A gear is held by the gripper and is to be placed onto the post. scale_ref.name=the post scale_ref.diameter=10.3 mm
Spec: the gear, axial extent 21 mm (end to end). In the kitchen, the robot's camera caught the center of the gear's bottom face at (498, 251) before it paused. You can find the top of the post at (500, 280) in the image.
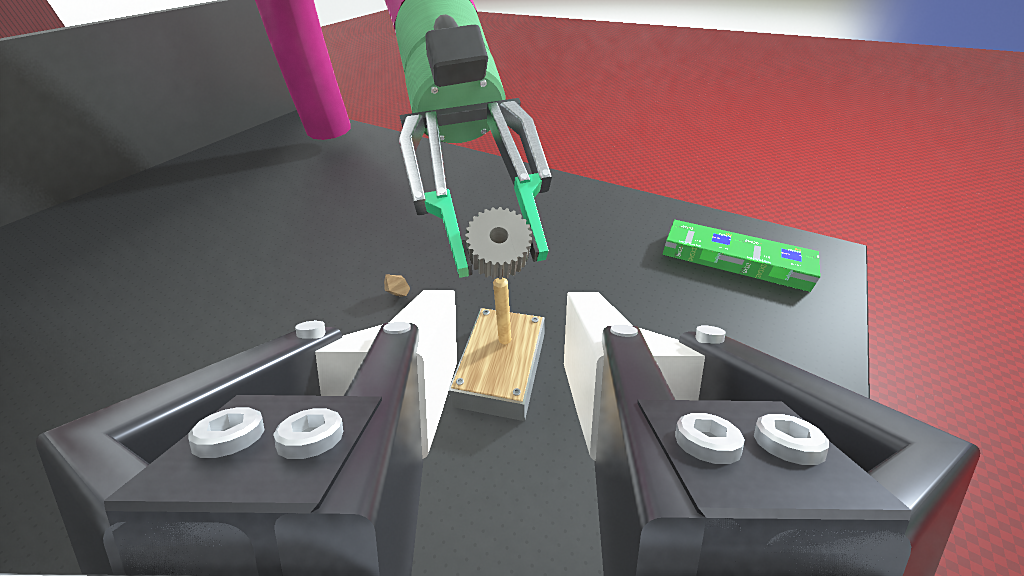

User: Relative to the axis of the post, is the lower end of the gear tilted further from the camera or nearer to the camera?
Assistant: further
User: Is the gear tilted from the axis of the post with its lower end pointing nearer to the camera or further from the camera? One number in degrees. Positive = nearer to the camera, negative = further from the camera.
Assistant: -24
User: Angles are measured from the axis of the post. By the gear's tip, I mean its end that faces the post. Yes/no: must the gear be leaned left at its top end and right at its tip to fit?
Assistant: yes
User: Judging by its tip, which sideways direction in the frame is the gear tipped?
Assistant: Left
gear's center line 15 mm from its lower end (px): (498, 239)
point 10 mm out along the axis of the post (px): (499, 269)
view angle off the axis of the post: 48°
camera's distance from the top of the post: 28.0 cm
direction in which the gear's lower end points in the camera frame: [-0.06, 0.39, 0.92]
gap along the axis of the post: 26 mm
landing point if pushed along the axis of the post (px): (500, 280)
